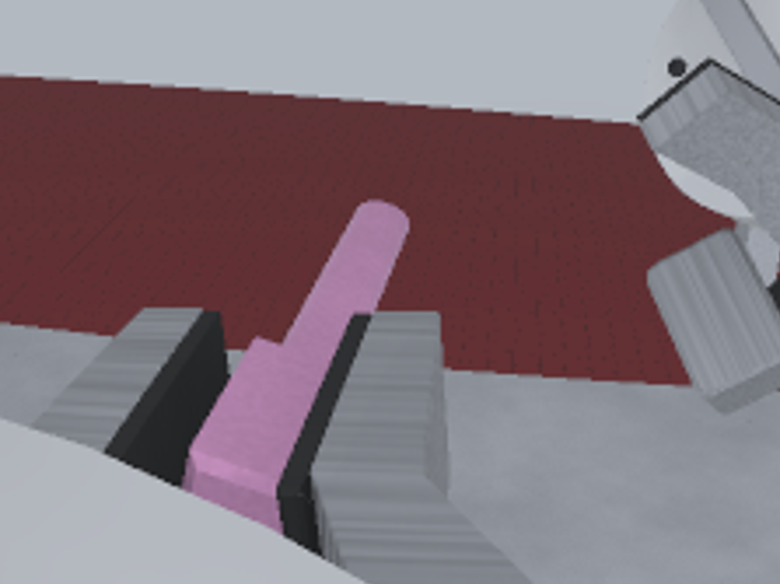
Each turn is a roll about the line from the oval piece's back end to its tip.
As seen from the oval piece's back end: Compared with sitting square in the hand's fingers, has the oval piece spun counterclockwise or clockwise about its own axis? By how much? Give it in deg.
20 degrees clockwise

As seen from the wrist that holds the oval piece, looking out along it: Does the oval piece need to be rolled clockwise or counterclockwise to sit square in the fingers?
counterclockwise
